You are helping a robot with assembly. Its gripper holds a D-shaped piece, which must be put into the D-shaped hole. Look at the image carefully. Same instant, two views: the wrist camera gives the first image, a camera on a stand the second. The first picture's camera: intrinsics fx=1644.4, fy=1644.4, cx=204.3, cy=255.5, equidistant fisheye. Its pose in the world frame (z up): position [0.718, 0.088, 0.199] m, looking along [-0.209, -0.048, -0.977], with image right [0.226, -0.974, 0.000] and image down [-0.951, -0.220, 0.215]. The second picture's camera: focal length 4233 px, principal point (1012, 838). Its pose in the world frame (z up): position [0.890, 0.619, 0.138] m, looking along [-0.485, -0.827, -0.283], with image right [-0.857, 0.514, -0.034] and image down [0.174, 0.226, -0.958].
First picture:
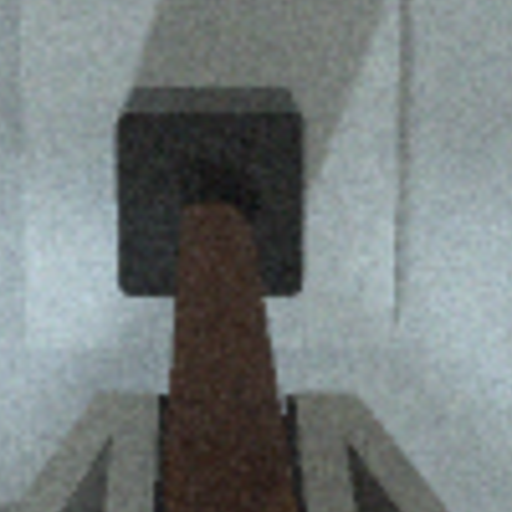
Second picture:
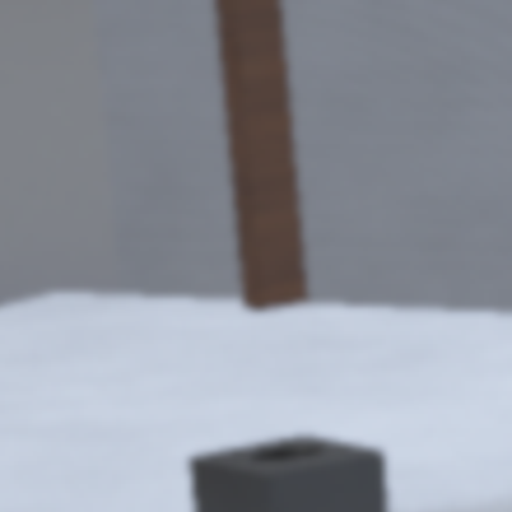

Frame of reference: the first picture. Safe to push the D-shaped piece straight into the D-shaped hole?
Yes. It's lined up and straight, so slide it straight in.
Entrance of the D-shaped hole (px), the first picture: (210, 205)
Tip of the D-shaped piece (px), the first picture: (208, 247)
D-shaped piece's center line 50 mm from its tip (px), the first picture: (211, 405)
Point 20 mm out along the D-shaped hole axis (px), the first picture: (211, 244)
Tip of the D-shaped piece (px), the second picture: (276, 305)
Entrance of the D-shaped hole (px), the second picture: (286, 453)
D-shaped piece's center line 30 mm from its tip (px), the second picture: (255, 81)
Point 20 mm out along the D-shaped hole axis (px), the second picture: (274, 307)
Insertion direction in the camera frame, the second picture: [0.03, 0.96, 0.28]
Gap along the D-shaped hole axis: 20.2 mm
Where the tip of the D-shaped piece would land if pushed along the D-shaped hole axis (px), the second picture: (288, 453)
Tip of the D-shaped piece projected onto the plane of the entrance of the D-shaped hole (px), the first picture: (208, 206)
